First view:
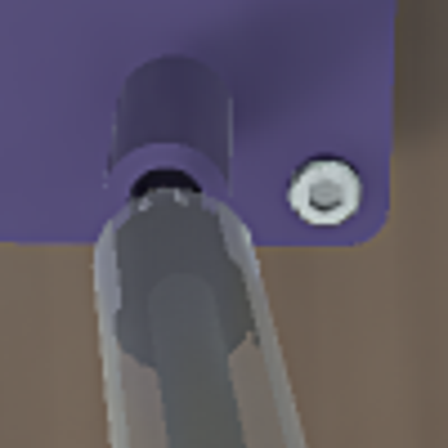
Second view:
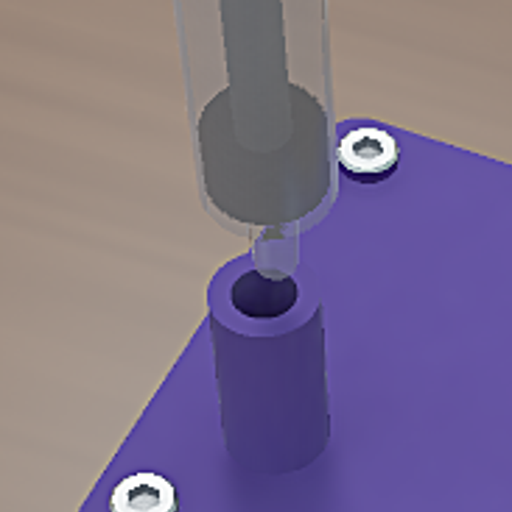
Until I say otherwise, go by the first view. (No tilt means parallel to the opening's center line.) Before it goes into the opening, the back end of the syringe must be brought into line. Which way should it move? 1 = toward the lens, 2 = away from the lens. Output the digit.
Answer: 2
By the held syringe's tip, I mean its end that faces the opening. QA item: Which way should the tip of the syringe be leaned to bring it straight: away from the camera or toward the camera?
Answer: The tip should be leaned 3° toward the camera.
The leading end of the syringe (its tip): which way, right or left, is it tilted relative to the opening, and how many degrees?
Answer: Left, 5°
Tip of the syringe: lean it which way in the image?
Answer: Right
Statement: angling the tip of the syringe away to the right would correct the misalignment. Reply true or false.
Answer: true
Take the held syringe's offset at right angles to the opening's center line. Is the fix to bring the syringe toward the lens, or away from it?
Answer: Away from the lens, 1.4 mm.
